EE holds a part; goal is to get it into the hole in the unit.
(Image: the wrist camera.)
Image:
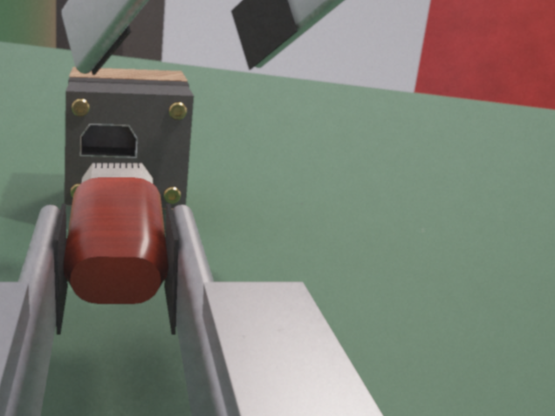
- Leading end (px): (117, 181)
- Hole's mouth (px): (108, 140)
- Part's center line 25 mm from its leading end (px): (116, 218)
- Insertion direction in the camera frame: [0.00, -0.35, 0.94]
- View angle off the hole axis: 12.9 degrees
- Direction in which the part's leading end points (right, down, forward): [0.01, -0.44, 0.90]

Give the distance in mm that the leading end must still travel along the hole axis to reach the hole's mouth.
Can't tell exactly when looking along the axis: about 59 to 86 mm. A side view would help.
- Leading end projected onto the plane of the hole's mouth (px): (116, 133)
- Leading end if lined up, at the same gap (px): (106, 190)

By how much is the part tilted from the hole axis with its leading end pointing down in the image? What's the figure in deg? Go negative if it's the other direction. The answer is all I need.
-5.8

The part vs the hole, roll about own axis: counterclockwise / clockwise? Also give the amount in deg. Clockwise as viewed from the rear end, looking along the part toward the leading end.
2.1 degrees counterclockwise

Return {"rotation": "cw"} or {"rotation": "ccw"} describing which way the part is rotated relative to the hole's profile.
{"rotation": "ccw"}

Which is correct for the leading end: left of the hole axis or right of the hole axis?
Right

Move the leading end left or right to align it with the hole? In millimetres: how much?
2.9 mm left

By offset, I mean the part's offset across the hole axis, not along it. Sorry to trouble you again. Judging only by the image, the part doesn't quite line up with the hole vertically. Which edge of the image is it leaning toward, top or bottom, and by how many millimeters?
Top, 2.8 mm
